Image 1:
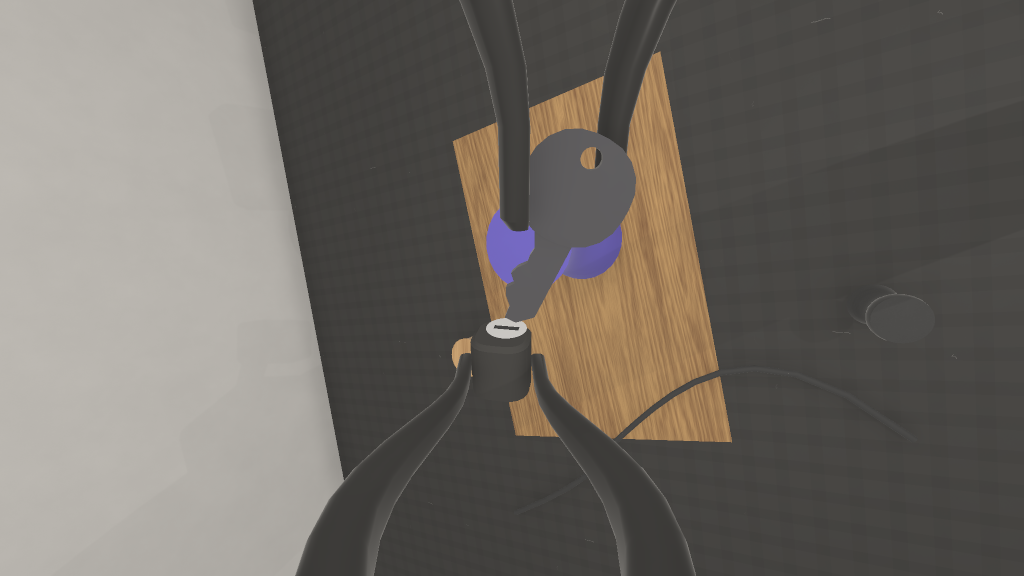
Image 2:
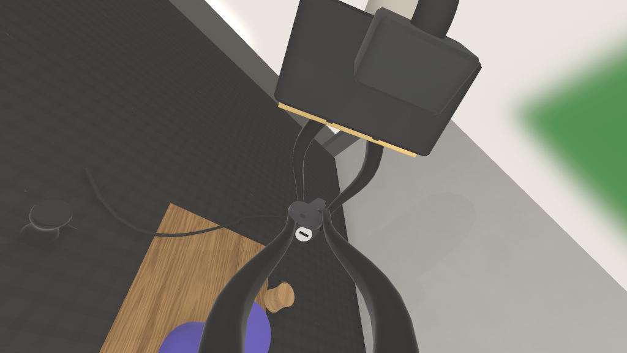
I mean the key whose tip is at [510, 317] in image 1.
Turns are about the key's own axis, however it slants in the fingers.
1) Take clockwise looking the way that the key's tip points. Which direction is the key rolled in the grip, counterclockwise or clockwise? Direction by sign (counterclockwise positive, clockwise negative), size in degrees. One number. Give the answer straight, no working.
-31
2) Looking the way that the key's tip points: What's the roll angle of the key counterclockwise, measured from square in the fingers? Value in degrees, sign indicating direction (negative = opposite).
-31
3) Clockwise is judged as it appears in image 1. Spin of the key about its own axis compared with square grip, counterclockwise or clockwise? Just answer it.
clockwise
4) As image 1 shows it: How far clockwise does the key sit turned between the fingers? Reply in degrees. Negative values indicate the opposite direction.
31
